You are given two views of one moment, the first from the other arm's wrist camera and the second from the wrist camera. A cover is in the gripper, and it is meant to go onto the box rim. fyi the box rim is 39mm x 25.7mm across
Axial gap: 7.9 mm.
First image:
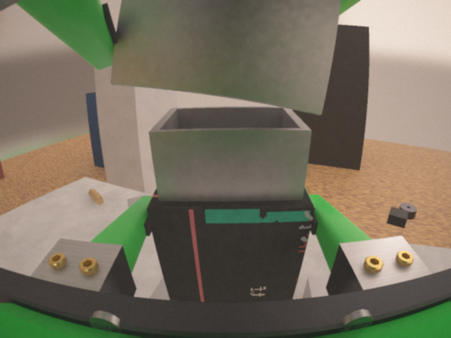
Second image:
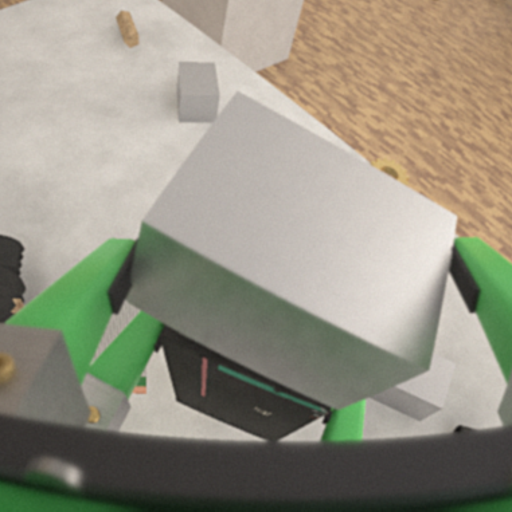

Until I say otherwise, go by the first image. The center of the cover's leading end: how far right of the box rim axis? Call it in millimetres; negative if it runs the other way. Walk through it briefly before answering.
Leading end at [218, 91], box rim at [229, 116]
Gap along the axis ≈ 7.9 mm
Pushed straight on, it lands at [218, 122]
Its miss has a component of 11.2 px left
Scale that way ≈ 3.74 px/mm
Offset = 11.2 / 3.74 = 3.0 mm
So: -3.0
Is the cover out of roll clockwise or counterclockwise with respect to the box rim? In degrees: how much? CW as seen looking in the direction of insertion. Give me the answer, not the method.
1 degree clockwise
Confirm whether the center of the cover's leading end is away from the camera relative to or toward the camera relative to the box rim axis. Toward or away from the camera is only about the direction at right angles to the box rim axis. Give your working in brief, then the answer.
The first image: leading end at [218, 91], box rim at [229, 116]
The second image: leading end at [263, 294], box rim at [282, 289]
Let g be the gap along the axis, d the offset away from the first image's camera, and s the offset to the right in the first image
s ≈ -3.0 mm
In the first image it looks 6.2 mm out along the axis: 0.97 g + 0.25 d + 0.01 s = 6.2
In the second image it looks -2.2 mm out along the axis: 0.41 g + 0.91 d + 0.01 s = -2.2
Solving: g = 8.0 mm, d = -6.0 mm
So: Toward
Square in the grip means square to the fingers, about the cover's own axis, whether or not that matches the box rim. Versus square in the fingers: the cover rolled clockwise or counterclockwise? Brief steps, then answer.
Across its leading end, its midline runs from [135, 82] to [301, 106]
Square in the fingers, that would run from [129, 83] to [289, 102]
So it's rolled about 21° clockwise
So: Clockwise
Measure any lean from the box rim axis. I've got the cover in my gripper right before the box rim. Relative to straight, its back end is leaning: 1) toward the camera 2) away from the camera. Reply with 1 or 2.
2
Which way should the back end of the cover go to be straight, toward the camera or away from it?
Toward the camera, by 6°.
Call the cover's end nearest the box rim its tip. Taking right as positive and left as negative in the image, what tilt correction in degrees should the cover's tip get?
10°
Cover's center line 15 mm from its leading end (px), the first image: [227, 33]
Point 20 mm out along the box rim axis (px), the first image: [228, 43]
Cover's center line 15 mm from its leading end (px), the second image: [291, 260]
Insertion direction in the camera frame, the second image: [-0.17, 0.55, 0.81]
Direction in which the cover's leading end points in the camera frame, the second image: [-0.36, 0.55, 0.75]
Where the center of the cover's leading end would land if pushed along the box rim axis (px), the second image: [258, 308]
